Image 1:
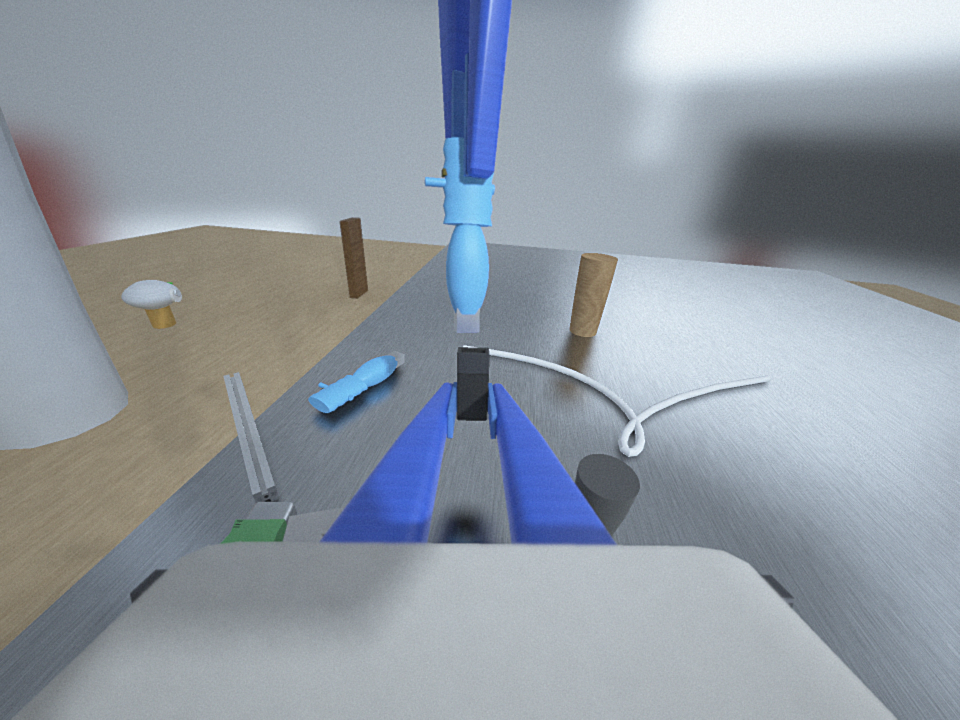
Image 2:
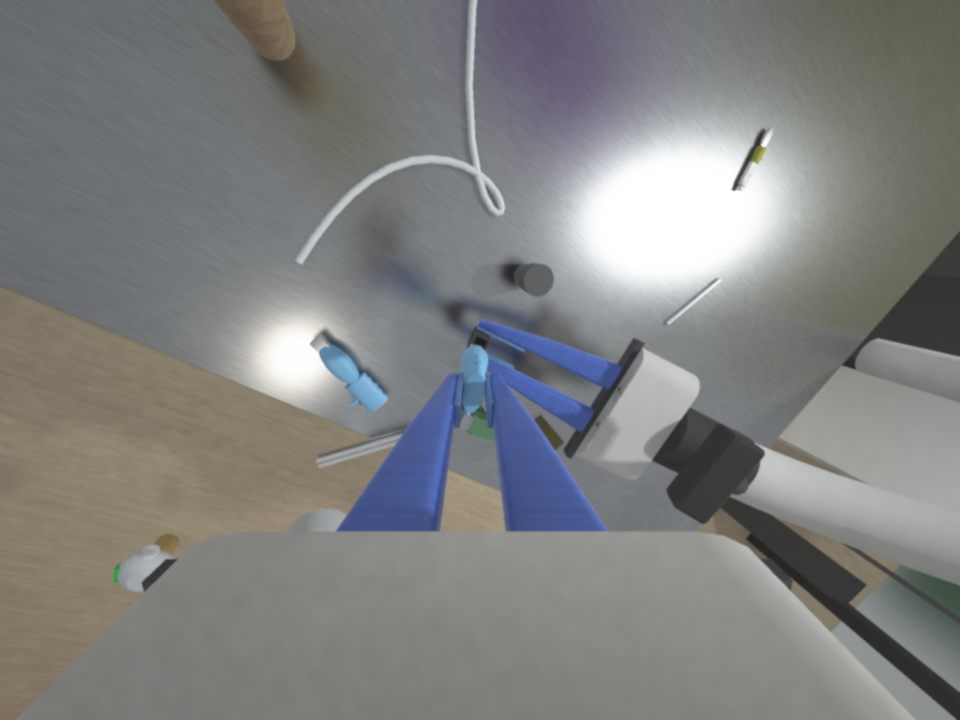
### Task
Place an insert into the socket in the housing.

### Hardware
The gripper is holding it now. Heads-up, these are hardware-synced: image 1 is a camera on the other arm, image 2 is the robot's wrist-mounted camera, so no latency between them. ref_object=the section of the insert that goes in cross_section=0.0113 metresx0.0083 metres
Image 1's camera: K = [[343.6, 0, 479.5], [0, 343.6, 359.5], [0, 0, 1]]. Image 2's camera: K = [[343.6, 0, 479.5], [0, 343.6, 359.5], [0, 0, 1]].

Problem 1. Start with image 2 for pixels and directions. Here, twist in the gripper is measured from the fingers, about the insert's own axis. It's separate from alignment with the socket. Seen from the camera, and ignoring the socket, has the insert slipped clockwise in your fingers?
Yes
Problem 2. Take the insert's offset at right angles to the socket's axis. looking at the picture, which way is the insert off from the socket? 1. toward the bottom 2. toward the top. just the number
1
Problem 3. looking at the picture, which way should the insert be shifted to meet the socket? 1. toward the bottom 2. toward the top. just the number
2
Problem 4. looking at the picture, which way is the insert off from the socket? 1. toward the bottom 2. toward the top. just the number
1
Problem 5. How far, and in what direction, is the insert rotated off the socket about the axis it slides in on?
14.5 degrees counterclockwise
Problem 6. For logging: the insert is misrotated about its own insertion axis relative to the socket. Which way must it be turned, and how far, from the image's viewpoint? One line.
clockwise 14.5 degrees
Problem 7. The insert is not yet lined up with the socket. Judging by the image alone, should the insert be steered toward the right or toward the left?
Toward the right
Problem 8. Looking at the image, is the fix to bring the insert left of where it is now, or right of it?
The fix is to bring it right.
